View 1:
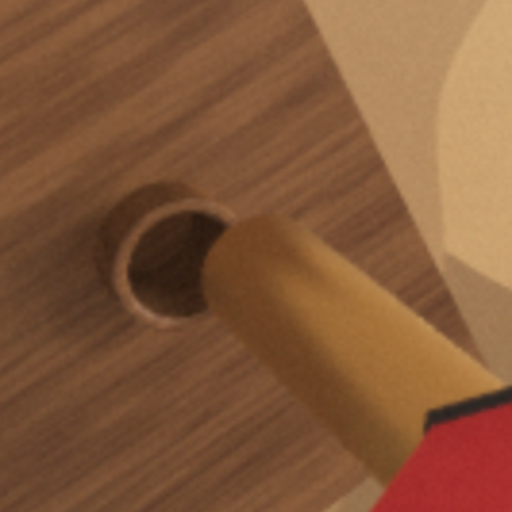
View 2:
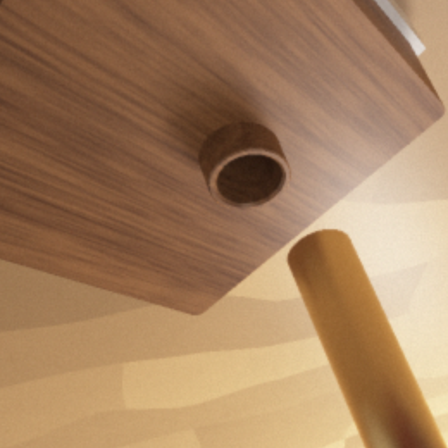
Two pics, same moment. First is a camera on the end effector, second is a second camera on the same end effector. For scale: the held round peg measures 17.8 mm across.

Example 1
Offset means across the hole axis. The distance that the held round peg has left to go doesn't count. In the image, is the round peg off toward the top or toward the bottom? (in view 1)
Top
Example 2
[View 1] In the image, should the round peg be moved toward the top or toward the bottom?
Bottom
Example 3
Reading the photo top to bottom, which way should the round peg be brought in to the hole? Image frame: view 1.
Toward the bottom
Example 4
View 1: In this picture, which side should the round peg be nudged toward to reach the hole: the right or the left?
It should be nudged toward the left.
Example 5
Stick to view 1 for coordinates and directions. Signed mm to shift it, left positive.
2.1 mm
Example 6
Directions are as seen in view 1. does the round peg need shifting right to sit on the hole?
no
